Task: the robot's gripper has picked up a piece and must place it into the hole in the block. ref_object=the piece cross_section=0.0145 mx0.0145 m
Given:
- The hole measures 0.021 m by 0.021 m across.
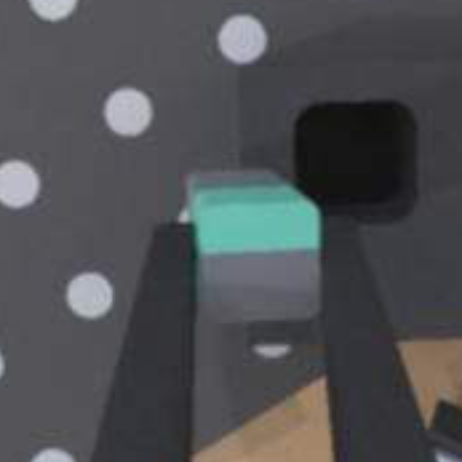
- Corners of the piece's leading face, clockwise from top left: (185, 172), (275, 168), (278, 256), (189, 261)
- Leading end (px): (232, 215)
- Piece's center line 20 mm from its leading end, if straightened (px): (230, 233)
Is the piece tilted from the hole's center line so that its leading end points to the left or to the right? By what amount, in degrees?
5° left
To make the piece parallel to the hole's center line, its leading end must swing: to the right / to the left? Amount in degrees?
5° right
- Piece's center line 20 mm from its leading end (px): (242, 232)
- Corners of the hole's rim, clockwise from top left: (292, 103), (417, 99), (418, 222), (296, 226)
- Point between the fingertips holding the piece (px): (254, 232)
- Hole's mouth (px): (356, 163)
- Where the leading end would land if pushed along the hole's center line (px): (233, 208)
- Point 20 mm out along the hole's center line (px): (368, 174)
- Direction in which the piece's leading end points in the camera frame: [-0.11, -0.13, 0.98]
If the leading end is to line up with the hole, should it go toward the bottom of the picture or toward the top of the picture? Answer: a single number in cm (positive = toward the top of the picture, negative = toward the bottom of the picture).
+0.76
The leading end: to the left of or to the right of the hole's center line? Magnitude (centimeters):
2.08 cm left
